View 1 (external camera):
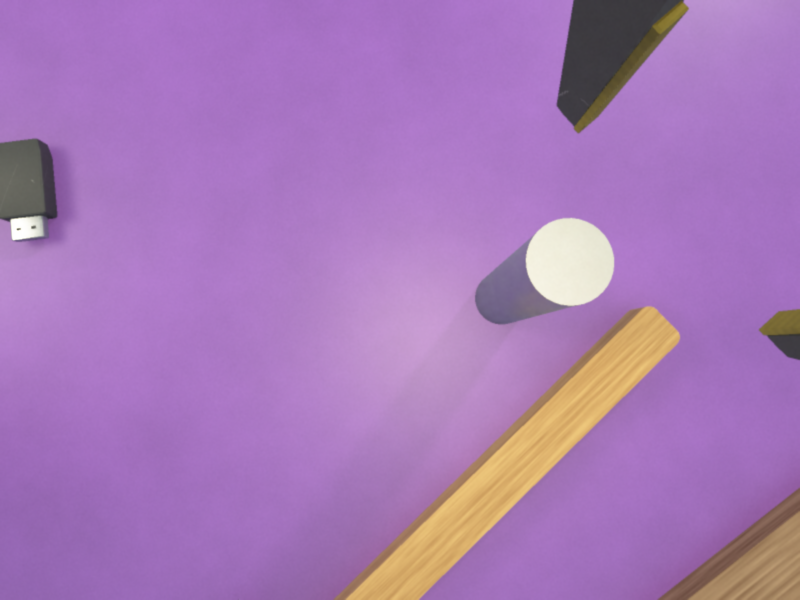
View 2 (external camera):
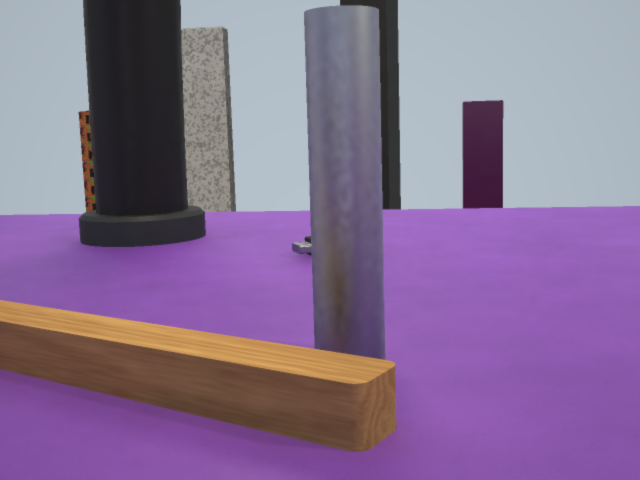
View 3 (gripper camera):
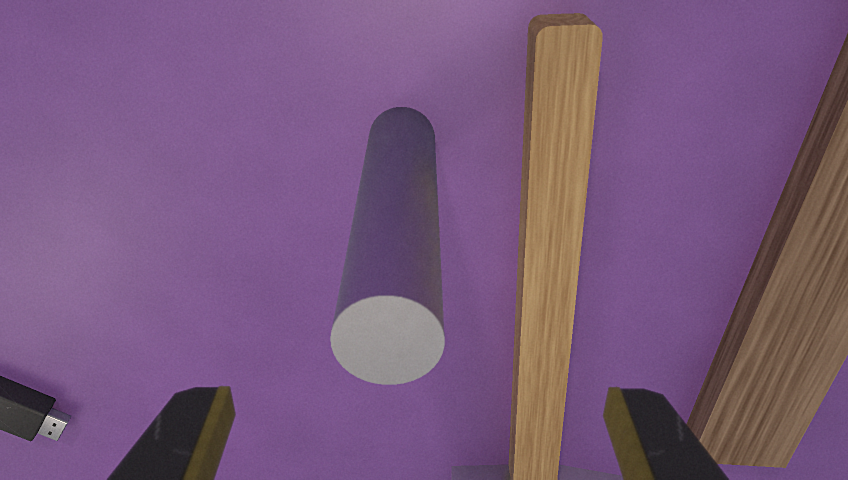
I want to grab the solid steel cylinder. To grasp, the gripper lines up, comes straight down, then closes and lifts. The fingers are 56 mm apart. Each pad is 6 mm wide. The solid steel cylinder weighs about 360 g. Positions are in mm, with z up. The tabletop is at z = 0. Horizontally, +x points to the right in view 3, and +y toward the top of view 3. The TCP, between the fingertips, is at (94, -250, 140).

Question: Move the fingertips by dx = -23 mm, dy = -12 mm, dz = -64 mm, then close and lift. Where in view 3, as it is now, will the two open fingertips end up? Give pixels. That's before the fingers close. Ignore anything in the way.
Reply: (213, 247) and (441, 248)

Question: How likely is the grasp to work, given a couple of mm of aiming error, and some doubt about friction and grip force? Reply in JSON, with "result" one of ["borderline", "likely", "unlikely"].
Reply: {"result": "borderline"}
